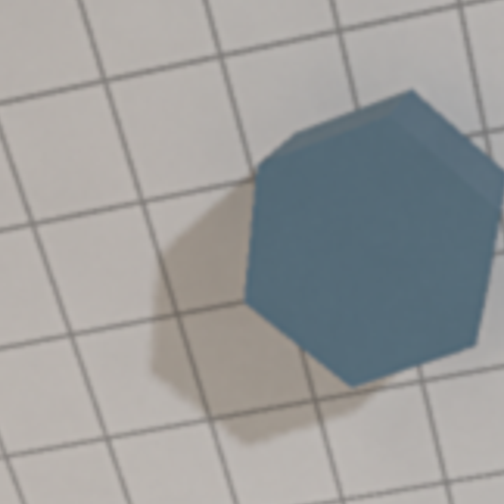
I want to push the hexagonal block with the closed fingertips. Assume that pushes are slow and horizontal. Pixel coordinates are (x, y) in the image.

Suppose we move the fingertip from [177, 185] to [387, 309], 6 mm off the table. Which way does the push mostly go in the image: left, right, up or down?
right

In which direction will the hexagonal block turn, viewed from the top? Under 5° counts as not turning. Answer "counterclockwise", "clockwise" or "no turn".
counterclockwise
